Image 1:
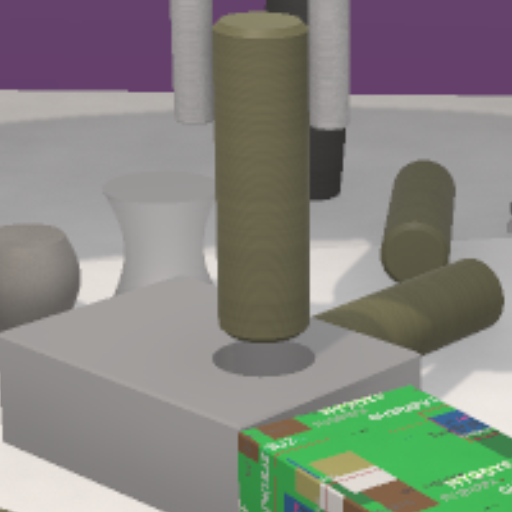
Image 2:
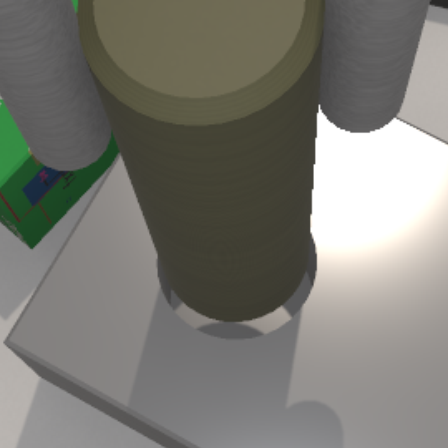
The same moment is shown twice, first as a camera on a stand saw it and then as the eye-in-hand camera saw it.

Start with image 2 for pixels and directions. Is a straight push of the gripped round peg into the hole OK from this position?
Yes. It's lined up and straight, so slide it straight in.
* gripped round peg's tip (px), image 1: [264, 329]
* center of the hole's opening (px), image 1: [264, 357]
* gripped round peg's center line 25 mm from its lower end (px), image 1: [263, 243]
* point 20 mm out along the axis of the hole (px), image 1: [262, 289]
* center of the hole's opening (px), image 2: [236, 261]
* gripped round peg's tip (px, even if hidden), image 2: [235, 253]
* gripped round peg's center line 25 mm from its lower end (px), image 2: [228, 204]
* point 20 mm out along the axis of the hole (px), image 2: [232, 226]
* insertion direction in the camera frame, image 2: [0.06, 0.21, 0.98]
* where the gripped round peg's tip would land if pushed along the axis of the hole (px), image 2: [236, 266]
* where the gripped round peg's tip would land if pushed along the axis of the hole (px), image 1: [264, 356]
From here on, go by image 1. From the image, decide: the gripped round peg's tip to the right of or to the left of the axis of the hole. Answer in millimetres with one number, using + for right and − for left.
0.2
